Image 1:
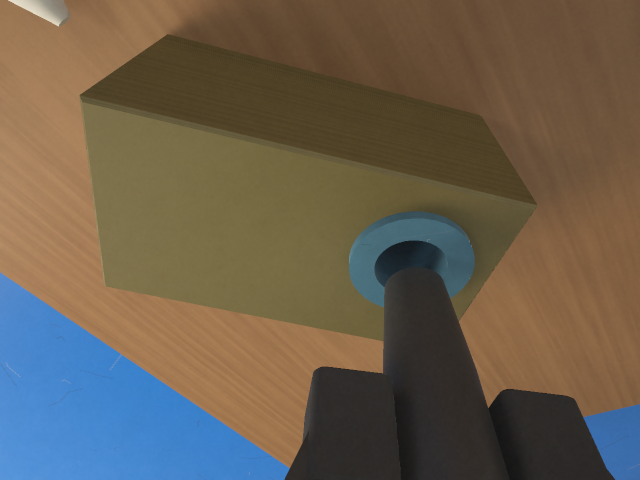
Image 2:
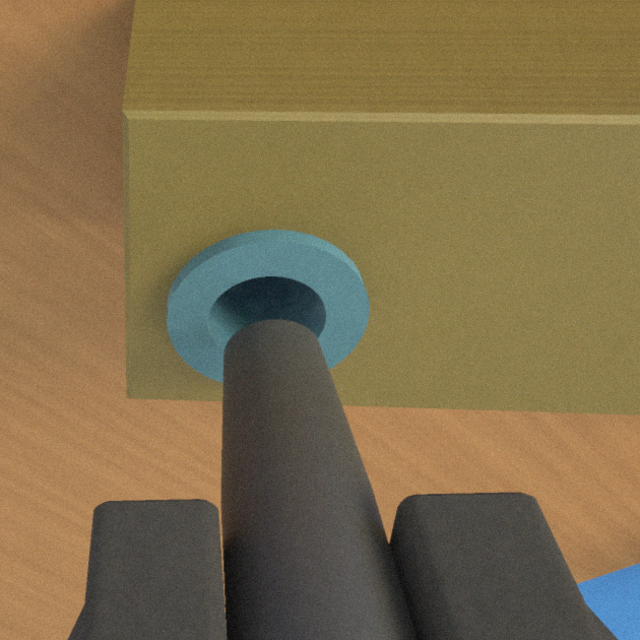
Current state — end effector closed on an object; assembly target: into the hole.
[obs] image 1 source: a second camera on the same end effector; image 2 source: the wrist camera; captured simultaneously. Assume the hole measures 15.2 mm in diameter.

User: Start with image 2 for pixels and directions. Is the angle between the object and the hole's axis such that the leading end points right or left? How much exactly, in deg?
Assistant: 0.0°
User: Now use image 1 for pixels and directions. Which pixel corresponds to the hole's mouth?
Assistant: [410, 268]
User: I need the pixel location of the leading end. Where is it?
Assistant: [414, 288]
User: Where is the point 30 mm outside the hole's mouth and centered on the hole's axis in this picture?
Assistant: [432, 400]
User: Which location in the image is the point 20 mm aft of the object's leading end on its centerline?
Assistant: [429, 377]
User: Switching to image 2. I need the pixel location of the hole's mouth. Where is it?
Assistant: [266, 321]
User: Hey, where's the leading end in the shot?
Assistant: [271, 354]
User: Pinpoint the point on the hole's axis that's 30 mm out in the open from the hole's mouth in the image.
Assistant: [301, 535]
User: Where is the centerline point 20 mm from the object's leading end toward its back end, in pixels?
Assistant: [295, 498]
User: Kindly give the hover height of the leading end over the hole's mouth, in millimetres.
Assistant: 6.0
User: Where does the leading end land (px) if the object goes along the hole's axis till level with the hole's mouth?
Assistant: [266, 321]
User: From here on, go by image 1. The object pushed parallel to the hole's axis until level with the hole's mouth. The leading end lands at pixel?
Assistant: [410, 268]
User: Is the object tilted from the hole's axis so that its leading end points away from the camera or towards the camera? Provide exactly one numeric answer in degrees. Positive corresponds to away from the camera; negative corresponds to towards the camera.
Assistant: 0.0
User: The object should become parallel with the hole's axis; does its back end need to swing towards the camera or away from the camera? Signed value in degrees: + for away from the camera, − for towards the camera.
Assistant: 0.0
